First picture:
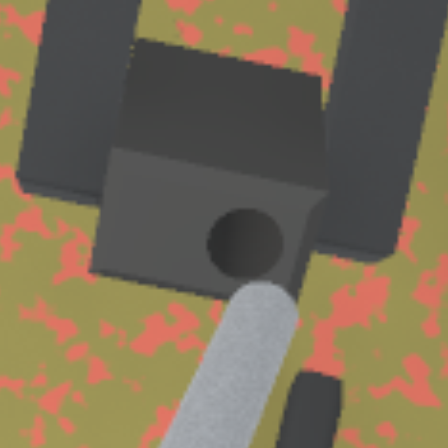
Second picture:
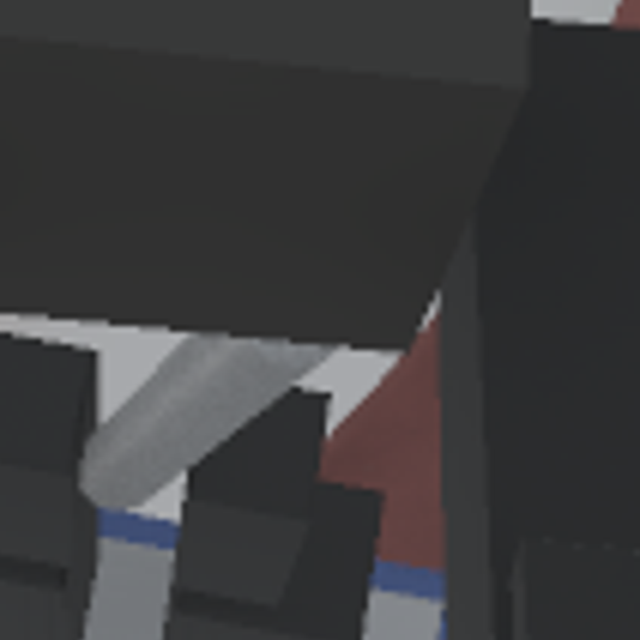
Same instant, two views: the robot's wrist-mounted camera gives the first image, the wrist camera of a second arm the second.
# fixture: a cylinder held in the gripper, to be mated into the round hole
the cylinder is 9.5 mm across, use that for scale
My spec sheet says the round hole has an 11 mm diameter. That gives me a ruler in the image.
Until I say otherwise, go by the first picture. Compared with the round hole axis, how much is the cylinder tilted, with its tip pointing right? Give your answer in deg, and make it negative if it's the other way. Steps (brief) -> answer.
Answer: Tip at (264, 311)
30 mm back along its center line: (215, 423)
If it were straight, that would be at (263, 427)
The difference has a component of 48.4 px left
At about 8.4 px/mm, that's 48.4 / 8.4 = 5.8 mm
Its tail end leans asin(5.8 / 30) = 11° that way, so its tip points right
Final answer: 11

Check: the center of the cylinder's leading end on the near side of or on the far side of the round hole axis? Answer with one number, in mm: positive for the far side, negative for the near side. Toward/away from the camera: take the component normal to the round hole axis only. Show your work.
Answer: The first picture: tip at (264, 311), round hole at (245, 244)
The second picture: tip at (297, 307), round hole at (277, 228)
Let g be the gap along the axis, d the offset away from the first picture's camera, and s the offset to the right in the first picture
s ≈ 2.8 mm
In the first picture it looks 8.8 mm out along the axis: 0.41 g + 0.91 d - 0.01 s = 8.8
In the second picture it looks 6.0 mm out along the axis: 0.34 g - 0.94 d + 0.1 s = 6.0
Solving: g = 19.4 mm, d = 0.9 mm
Final answer: 0.9

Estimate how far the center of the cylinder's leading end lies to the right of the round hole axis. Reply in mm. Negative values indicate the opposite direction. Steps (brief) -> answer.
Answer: Tip at (264, 311), round hole at (245, 244)
Gap along the axis ≈ 19.4 mm
Pushed straight in, it lands at (264, 250)
Its miss has a component of 19.7 px right
Scale that way ≈ 6.94 px/mm
Offset = 19.7 / 6.94 = 2.8 mm
Final answer: 2.8
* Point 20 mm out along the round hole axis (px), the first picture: (243, 307)
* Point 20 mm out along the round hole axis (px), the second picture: (260, 308)
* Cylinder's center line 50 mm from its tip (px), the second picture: (168, 424)
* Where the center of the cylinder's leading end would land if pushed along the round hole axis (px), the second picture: (318, 229)
